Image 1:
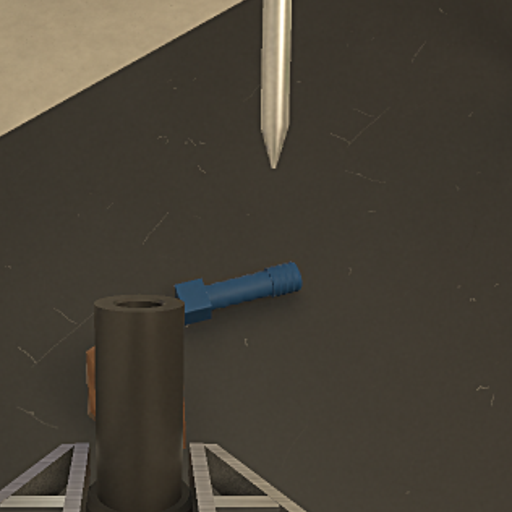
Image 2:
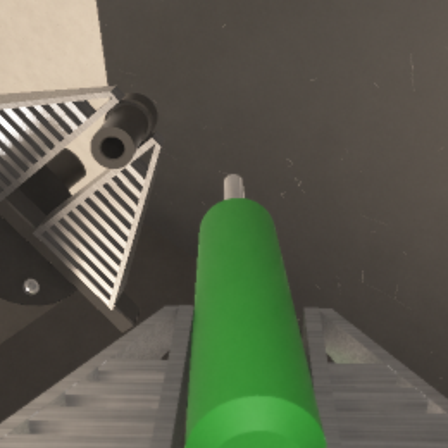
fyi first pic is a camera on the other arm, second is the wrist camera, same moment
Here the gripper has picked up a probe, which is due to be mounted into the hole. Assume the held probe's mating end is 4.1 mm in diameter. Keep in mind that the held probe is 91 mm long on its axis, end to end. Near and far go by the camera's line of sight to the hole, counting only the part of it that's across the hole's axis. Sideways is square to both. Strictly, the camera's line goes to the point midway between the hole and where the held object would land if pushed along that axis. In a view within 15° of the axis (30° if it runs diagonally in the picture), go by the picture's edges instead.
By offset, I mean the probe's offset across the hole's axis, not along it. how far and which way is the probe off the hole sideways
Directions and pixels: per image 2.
28 mm right
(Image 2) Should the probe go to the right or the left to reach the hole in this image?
The left
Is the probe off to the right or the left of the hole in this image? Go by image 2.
The right
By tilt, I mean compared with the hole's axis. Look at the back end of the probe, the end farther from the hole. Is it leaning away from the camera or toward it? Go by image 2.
Toward it
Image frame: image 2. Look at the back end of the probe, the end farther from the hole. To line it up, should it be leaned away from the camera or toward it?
Away
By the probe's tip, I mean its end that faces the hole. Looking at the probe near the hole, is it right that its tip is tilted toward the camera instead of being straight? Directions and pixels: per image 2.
No
